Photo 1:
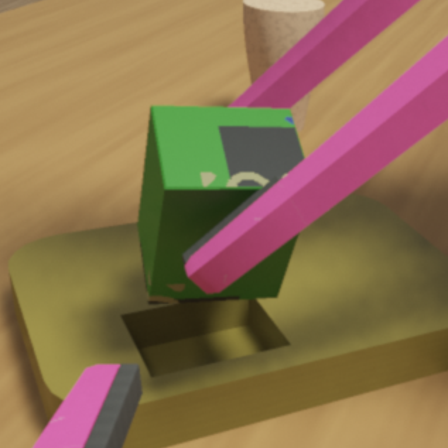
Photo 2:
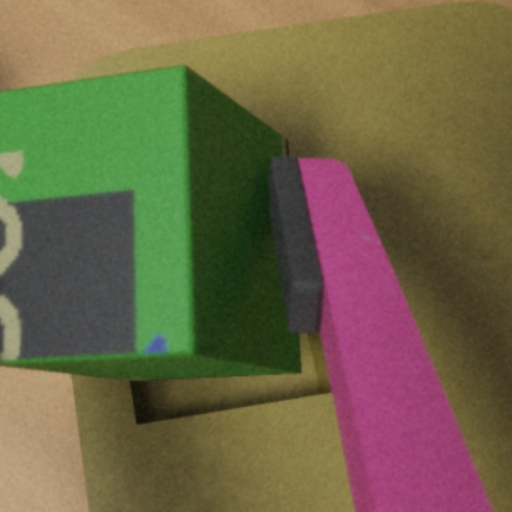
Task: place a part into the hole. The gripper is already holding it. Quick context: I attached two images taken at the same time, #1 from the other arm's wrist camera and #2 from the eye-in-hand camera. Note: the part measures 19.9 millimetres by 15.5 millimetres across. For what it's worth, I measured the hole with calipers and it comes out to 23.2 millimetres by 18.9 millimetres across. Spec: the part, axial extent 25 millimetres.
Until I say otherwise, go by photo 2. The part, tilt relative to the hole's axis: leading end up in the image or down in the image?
Up
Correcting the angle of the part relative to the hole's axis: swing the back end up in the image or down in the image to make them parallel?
Up
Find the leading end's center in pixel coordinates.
[210, 260]
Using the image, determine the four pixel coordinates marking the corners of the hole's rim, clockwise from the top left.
[100, 188], [283, 160], [333, 392], [136, 425]
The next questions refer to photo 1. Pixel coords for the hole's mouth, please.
[204, 329]
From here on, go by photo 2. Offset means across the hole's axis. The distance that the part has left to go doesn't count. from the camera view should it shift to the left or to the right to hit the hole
to the right
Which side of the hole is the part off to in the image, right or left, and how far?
Left, 0.9 mm
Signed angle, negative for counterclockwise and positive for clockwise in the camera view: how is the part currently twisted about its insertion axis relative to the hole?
9.0°
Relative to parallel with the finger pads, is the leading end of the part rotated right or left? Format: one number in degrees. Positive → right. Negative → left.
23.3
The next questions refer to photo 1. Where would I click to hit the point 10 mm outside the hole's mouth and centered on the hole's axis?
[203, 277]
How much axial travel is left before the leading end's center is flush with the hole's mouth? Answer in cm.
1.33 cm
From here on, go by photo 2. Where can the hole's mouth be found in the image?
[213, 286]
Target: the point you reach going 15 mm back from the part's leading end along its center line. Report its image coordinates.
[143, 235]
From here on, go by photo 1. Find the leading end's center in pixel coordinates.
[206, 262]
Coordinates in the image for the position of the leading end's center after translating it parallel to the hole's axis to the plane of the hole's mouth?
[208, 332]
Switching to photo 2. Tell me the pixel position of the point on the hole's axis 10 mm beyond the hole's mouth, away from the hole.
[218, 263]
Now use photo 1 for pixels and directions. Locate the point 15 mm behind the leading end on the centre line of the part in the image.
[220, 197]
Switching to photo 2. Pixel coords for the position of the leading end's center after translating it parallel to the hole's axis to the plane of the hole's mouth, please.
[203, 291]
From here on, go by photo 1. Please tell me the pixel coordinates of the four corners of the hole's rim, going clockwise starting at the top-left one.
[120, 314], [248, 289], [291, 344], [151, 377]
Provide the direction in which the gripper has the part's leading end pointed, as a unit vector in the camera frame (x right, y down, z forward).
[-0.25, 0.61, 0.75]
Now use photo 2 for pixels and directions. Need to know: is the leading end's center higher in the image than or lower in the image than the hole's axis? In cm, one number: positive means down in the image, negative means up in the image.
0.05
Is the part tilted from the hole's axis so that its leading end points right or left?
Right
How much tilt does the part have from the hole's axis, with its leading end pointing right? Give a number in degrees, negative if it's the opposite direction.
23.3
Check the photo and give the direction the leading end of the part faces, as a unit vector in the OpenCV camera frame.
[0.40, 0.30, 0.87]
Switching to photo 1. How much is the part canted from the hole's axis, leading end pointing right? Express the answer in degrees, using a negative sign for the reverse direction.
-8.3
